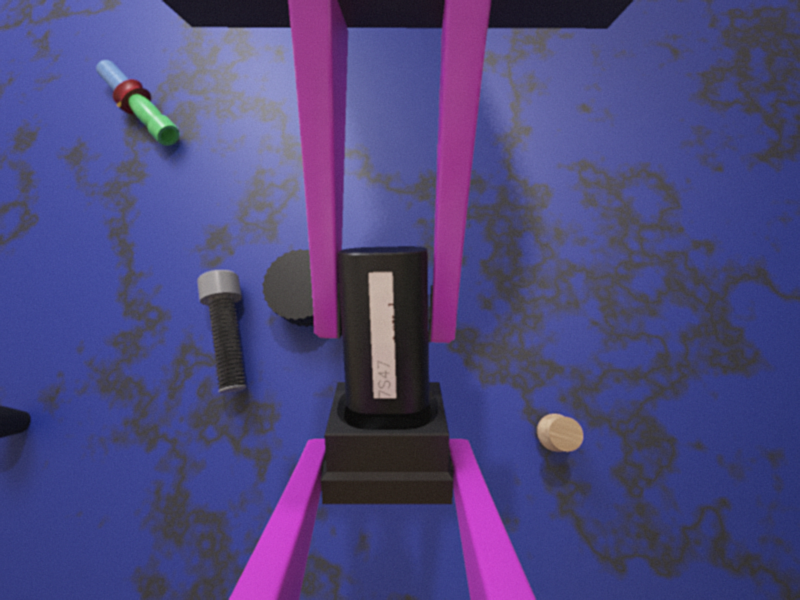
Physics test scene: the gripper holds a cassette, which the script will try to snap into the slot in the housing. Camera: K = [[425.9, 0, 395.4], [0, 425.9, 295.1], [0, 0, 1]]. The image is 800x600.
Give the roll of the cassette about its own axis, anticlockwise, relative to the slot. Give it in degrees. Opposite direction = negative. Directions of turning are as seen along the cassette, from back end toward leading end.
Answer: -3
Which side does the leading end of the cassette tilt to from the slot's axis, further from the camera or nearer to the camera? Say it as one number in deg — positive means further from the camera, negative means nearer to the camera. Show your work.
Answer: If it were straight, the cassette would be seen about 57° from end-on
It's seen about 64° from end-on
Its back end leans 64 - 57 = 7° further from the camera, so its leading end points nearer to the camera
So: -7
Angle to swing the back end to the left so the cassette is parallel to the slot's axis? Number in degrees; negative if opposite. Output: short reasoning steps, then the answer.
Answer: Leading end at (388, 399)
30 mm back along its center line: (384, 301)
If it were straight, that would be at (387, 305)
The difference has a component of 2.7 px to the left
At about 3.57 px/mm, that's 2.7 / 3.57 = 0.8 mm
Its back end leans asin(0.8 / 30) = 2° that way, so its leading end points to the right
So: -2
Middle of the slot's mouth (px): (387, 404)
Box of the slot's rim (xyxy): [343, 387, 431, 425]
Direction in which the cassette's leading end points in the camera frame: [0.03, 0.98, 0.21]
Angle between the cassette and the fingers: 4°
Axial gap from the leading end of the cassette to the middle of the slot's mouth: 1.4 mm
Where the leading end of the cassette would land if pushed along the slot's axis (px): (388, 403)
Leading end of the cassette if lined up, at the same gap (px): (387, 400)
